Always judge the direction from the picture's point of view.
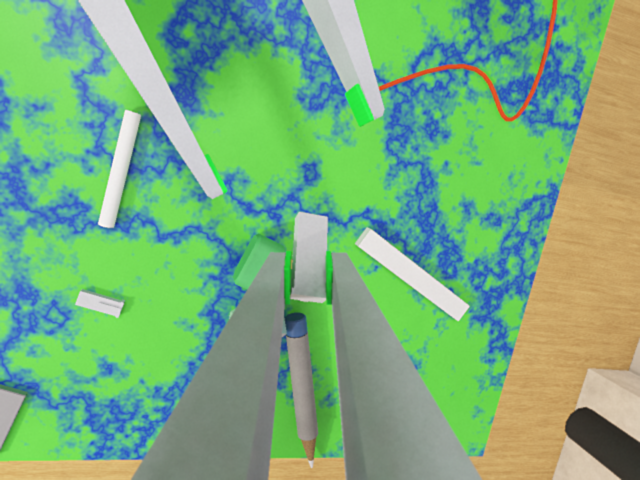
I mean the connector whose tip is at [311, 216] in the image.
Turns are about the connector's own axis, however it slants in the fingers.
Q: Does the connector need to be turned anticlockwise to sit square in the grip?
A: yes
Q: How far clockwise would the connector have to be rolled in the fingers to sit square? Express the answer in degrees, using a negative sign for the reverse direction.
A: -17
